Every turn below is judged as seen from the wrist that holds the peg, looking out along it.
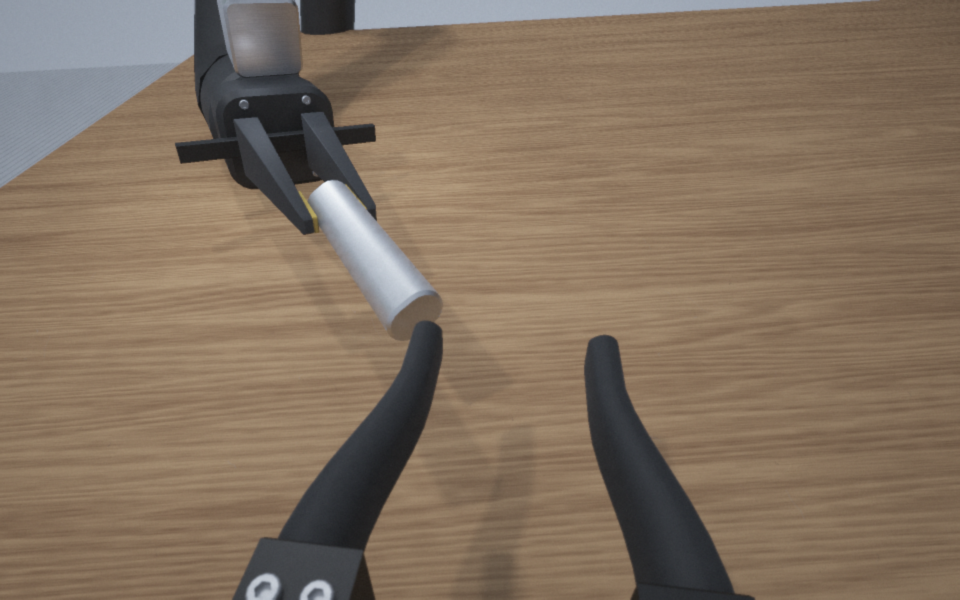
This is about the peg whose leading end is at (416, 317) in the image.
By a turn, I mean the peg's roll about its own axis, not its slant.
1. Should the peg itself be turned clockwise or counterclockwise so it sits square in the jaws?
Counterclockwise

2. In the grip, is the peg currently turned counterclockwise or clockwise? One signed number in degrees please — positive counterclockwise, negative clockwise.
-32
